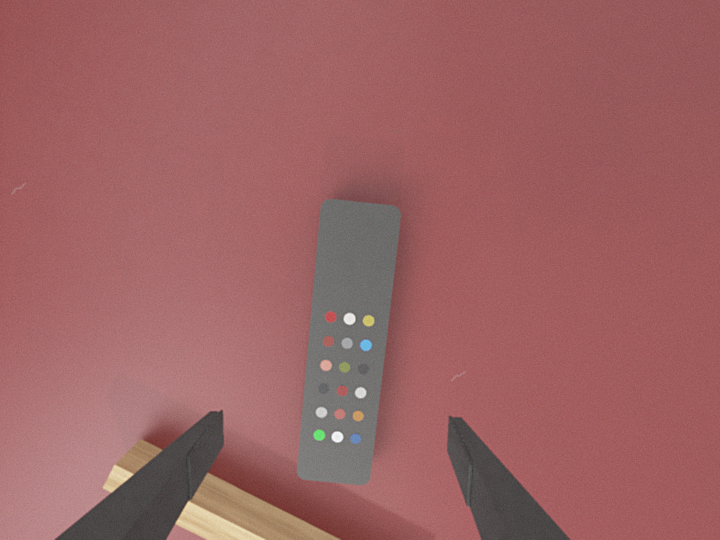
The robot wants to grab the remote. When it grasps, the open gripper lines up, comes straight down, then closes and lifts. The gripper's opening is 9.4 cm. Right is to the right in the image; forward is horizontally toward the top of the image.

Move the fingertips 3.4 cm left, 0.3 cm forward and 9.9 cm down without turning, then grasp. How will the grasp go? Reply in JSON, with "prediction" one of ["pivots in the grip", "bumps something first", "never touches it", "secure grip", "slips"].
{"prediction": "bumps something first"}

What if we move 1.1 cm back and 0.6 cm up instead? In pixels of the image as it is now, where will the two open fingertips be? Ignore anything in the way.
(220, 460) and (450, 466)

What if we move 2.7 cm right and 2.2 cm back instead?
(288, 476) and (508, 481)
